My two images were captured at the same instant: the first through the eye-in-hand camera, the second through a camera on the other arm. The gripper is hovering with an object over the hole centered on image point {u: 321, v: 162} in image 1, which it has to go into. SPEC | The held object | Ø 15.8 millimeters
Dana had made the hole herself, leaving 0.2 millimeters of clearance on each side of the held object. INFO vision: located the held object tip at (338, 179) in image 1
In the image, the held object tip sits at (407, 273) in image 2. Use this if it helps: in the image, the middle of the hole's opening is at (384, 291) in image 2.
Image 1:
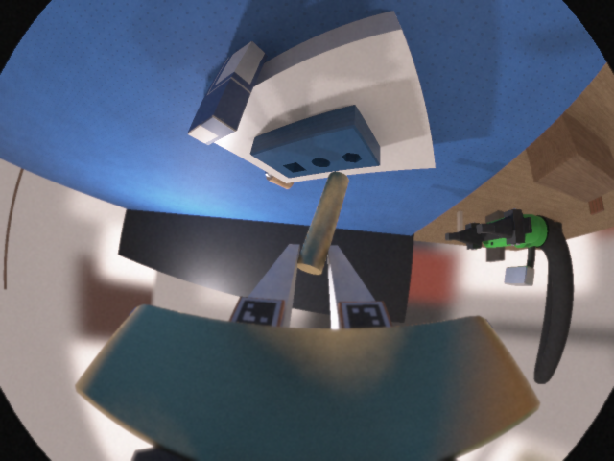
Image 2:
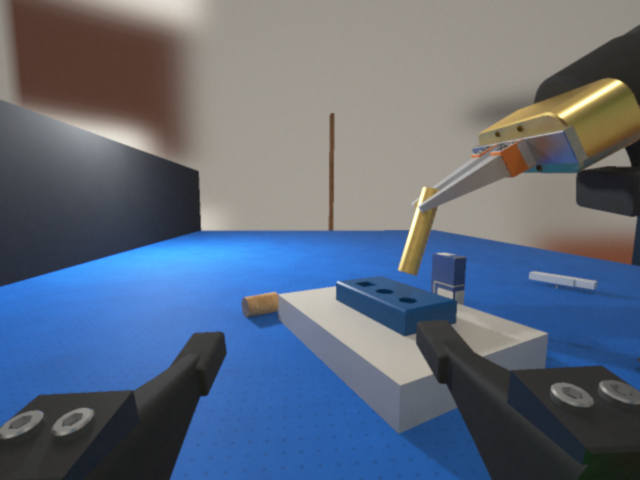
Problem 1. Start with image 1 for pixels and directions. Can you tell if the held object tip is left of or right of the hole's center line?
right
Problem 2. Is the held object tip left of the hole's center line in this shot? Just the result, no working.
no
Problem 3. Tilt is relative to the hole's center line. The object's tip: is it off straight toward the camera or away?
Away, by 17°.
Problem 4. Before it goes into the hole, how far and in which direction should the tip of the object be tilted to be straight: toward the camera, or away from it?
17° toward the camera
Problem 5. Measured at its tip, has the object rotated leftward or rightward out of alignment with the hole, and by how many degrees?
Rightward, 10°
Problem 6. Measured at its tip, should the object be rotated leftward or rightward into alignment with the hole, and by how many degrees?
Leftward, 10°
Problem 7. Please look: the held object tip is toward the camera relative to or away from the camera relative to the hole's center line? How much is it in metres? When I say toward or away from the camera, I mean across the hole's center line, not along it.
toward, 0.015 m
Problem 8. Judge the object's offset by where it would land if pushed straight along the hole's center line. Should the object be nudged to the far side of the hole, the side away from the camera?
Yes
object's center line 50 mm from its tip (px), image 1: (319, 237)
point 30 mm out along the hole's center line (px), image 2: (385, 257)
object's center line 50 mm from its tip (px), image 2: (424, 215)
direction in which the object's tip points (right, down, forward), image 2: [-0.30, 0.95, -0.04]
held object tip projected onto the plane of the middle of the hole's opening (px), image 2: (406, 297)
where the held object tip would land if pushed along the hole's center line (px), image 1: (340, 155)
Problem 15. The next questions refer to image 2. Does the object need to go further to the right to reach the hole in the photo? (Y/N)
N
